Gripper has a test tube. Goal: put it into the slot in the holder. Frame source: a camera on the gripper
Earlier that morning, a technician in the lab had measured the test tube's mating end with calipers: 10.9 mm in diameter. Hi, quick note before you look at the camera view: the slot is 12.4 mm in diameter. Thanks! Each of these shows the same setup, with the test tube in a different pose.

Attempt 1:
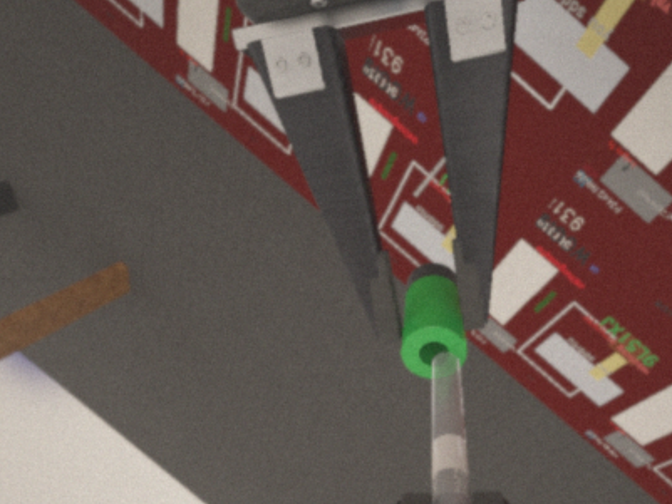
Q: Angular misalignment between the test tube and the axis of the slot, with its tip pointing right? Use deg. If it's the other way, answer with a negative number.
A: 0

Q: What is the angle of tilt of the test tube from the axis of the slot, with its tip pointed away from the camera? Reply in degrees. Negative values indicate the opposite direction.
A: 0

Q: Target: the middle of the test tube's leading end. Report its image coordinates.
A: (445, 362)

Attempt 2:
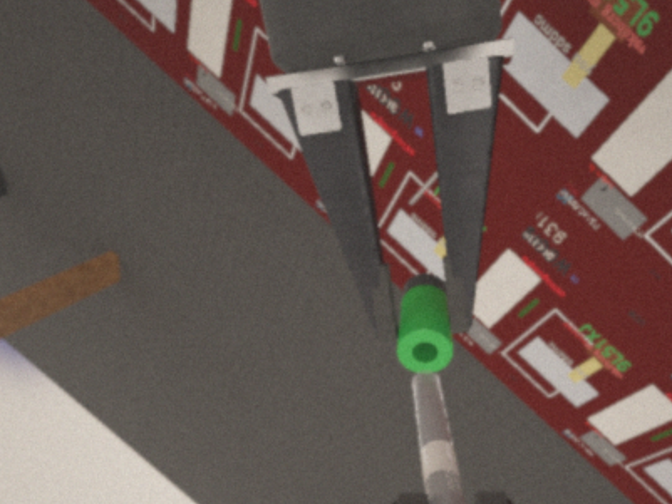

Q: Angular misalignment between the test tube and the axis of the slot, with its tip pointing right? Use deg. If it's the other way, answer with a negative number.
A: -5

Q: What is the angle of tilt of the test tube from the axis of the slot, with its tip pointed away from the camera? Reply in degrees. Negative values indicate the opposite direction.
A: 7

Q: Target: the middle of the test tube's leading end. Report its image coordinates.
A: (425, 380)

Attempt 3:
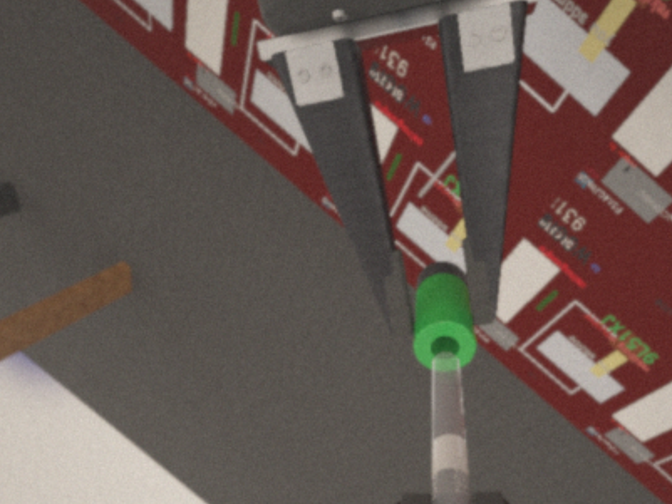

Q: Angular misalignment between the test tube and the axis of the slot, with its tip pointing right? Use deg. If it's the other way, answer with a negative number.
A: 0

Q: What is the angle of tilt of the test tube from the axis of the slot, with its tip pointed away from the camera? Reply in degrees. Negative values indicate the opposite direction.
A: 0

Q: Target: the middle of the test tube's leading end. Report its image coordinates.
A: (445, 362)

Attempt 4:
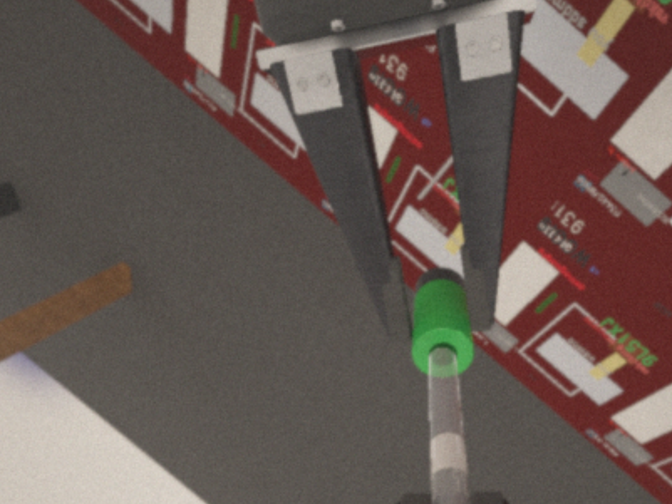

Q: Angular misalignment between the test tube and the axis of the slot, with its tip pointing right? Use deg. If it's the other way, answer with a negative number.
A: -1

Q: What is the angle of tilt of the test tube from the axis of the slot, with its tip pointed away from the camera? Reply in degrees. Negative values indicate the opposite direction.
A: -2

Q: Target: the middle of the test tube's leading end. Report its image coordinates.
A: (442, 357)

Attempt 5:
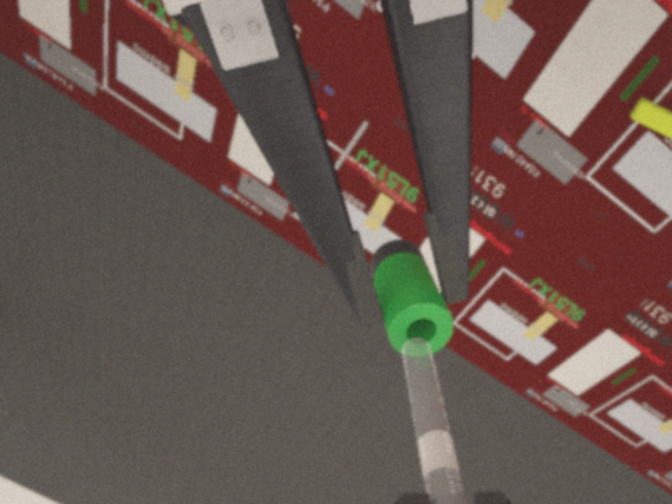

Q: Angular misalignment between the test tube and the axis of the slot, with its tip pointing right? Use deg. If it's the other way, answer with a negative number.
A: 5

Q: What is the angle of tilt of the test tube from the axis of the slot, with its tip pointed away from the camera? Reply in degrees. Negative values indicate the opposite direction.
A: -3

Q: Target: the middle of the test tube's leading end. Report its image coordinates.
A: (415, 347)
